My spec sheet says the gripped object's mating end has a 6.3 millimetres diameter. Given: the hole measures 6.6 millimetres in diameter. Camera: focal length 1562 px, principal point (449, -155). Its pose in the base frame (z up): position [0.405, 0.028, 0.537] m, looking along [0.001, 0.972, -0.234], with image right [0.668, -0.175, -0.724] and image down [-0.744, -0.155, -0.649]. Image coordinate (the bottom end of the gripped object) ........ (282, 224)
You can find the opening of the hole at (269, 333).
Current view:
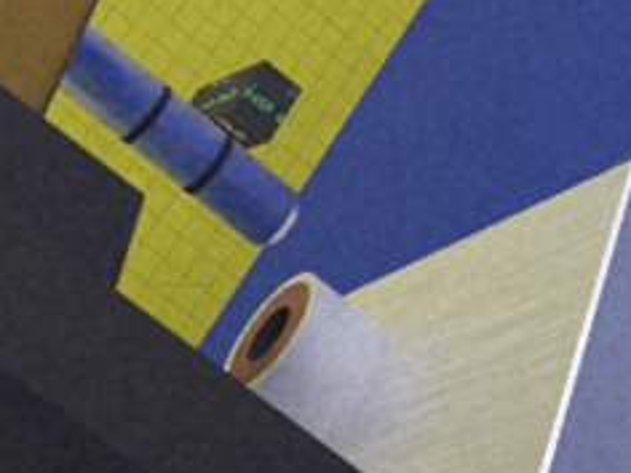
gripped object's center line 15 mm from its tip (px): (161, 126)
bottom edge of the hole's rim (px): (249, 360)
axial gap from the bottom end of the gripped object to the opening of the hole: 11 mm
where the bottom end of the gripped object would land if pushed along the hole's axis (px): (370, 294)
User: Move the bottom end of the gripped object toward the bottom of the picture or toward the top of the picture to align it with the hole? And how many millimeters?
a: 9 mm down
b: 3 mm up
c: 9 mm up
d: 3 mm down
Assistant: a
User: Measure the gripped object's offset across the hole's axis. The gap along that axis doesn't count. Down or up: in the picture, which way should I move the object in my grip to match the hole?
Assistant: down
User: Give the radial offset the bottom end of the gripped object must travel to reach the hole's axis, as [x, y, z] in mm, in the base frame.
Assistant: [-13.3, 13.4, 0.0]
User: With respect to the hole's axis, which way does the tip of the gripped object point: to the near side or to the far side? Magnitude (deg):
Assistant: 0 deg
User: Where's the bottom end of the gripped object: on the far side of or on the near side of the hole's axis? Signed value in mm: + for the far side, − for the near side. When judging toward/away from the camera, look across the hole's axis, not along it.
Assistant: -17
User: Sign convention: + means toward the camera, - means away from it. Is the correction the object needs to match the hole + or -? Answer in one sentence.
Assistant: The correction is -.
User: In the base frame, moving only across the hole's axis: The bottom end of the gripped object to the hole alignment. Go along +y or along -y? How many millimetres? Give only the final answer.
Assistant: 13 mm +y
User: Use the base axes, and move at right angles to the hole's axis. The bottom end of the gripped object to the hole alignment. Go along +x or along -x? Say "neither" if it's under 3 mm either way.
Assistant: -x
